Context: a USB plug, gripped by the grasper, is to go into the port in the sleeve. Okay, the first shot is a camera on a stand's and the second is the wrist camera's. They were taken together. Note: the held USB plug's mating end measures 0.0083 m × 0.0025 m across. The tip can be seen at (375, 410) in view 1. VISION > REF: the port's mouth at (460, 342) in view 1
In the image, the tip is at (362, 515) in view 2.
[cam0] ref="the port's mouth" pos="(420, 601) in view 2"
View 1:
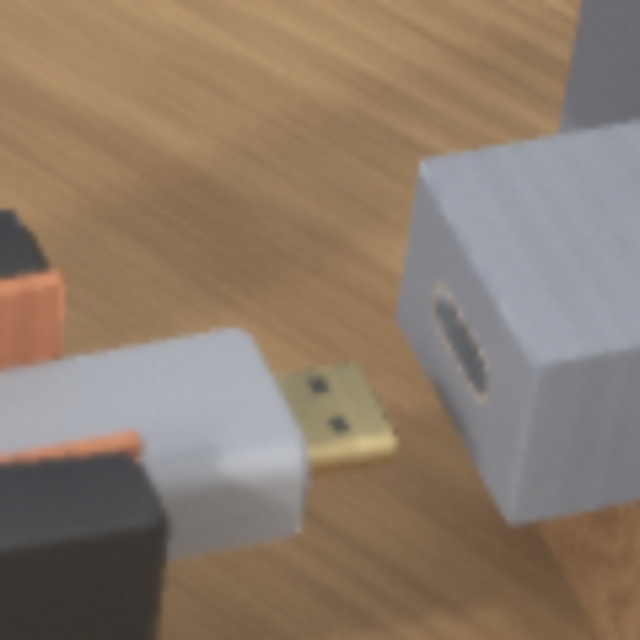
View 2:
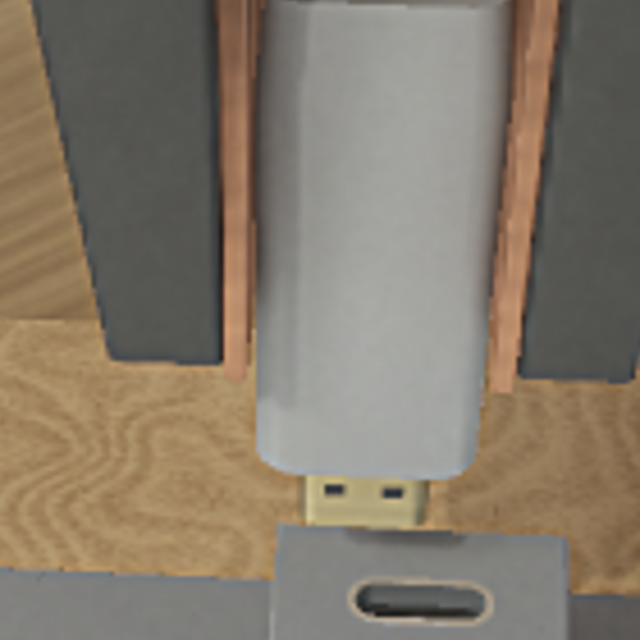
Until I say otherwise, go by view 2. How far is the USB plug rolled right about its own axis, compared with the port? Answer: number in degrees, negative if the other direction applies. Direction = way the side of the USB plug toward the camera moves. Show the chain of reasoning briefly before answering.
Across its tip, its midline runs from (299, 512) to (426, 518)
Matched to the port, that would run from (299, 512) to (426, 518)
So it's rolled about 0°
So: 0
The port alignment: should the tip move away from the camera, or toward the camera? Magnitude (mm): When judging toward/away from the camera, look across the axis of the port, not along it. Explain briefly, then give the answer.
View 2: tip at (362, 515), port at (420, 601)
View 1: tip at (375, 410), port at (460, 342)
Let g be the gap along the axis, d the offset away from view 2's camera, and s the offset to the right in view 2
s ≈ -4.2 mm
In view 2 it looks 5.2 mm out along the axis: 0.69 g + 0.73 d + 0.01 s = 5.2
In view 1 it looks 6.0 mm out along the axis: 0.94 g + 0.26 d + 0.24 s = 6.0
Solving: g = 7.4 mm, d = 0.2 mm
So: Toward, 0.2 mm
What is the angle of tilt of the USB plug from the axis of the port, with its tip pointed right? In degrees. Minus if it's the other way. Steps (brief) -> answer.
Tip at (362, 515)
30 mm back along its center line: (382, 107)
If it were straight, that would be at (382, 107)
The difference has a component of 0.0 px right
At about 18.79 px/mm, that's 0.0 / 18.79 = 0.0 mm
Its rear end leans asin(0.0 / 30) = 0° that way
So: 0
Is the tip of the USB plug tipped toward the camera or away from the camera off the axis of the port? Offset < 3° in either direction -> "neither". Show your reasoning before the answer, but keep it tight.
If it were straight, the USB plug would be seen about 45° from end-on
It's seen about 45° from end-on
Its rear end leans 45 - 45 = 0°
So: neither
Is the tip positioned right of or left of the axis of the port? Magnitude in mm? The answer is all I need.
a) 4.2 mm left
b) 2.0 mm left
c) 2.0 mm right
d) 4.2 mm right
a
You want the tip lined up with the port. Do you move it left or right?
Right
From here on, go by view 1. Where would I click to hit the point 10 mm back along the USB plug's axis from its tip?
(226, 438)
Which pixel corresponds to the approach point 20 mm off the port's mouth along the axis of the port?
(165, 397)
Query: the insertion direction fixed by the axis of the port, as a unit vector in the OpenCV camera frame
[0.97, -0.18, 0.18]
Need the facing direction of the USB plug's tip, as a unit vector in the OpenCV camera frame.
[0.97, -0.18, 0.18]
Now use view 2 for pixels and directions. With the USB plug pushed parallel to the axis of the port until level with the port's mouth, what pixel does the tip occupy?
(358, 595)
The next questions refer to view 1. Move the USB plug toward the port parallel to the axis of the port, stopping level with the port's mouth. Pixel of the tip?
(484, 389)
